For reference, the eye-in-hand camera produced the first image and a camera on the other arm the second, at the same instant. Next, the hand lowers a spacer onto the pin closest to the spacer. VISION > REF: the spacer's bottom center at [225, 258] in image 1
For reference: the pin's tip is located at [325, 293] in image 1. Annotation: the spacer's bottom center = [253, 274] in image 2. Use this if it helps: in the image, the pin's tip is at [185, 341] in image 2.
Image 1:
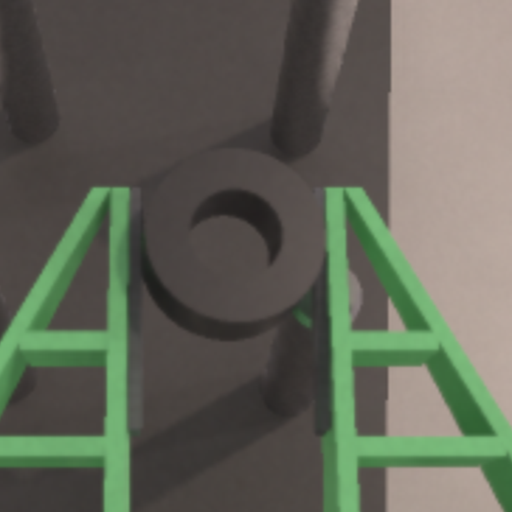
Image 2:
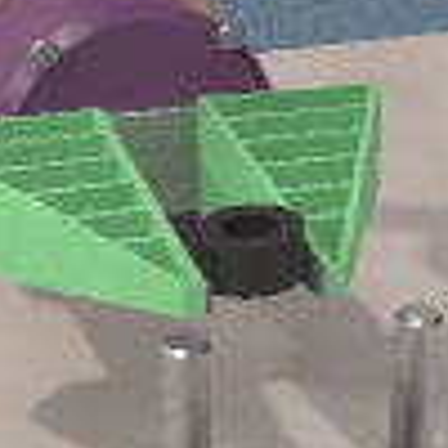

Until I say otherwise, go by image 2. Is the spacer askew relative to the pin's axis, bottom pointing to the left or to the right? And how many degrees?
5° right
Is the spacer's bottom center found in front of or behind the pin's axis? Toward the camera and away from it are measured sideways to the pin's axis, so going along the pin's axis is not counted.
Behind
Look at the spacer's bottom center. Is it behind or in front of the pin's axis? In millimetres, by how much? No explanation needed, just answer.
2.4 mm behind
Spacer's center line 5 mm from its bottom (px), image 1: [232, 242]
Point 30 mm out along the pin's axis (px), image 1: [364, 193]
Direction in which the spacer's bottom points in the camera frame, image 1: [-0.10, 0.29, 0.95]
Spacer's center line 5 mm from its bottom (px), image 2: [250, 243]
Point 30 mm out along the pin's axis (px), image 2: [183, 149]
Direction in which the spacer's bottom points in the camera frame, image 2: [0.05, 0.85, 0.52]
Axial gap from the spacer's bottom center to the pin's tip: 9.7 mm
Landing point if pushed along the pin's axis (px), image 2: [252, 333]
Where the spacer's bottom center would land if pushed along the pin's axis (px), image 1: [222, 286]
